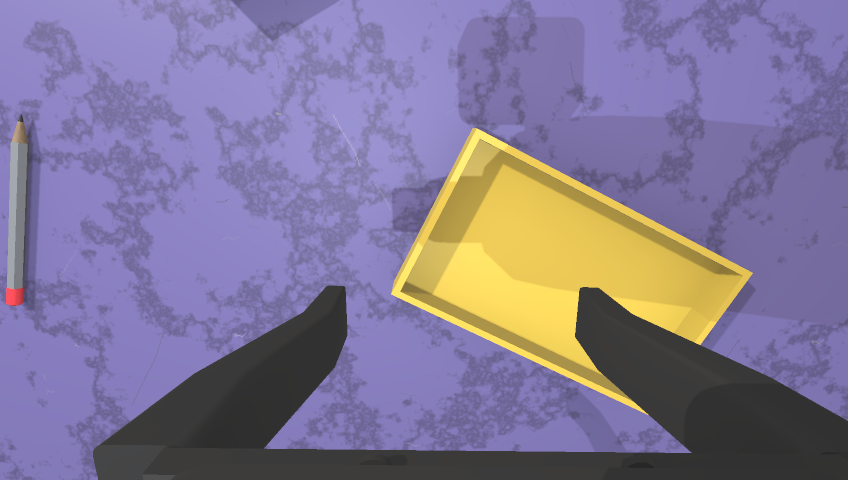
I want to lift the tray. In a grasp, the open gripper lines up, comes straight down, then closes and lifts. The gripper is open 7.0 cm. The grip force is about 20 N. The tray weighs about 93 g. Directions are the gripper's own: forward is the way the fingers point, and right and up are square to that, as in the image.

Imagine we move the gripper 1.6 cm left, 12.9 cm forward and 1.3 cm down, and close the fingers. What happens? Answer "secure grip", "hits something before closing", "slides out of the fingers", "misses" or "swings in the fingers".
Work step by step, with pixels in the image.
Open fingertips: (359, 241) and (478, 242)
Their height above the table: 1.7 cm
Way in: clear.
The fingers overlap it by 0.6 cm from their tips.
Width at the pads: 1.1 cm
Once gripped, the pads press on it head-on.
Weight: about 93 g
Center of mass: (562, 274), 9.1 cm horizontally from the middle of where it's gripped
The pads can hold that.
Answer: secure grip

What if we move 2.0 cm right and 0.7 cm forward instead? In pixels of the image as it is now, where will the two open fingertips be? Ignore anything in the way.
(412, 302) and (633, 304)

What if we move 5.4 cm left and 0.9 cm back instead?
(155, 322) and (398, 324)

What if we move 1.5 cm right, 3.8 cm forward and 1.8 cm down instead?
(402, 314) and (579, 315)

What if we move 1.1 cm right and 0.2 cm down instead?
(383, 319) and (613, 320)

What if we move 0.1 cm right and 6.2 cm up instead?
(341, 97) and (602, 98)

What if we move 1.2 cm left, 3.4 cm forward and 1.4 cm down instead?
(332, 308) and (514, 309)

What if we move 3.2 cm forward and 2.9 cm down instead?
(364, 345) and (544, 347)
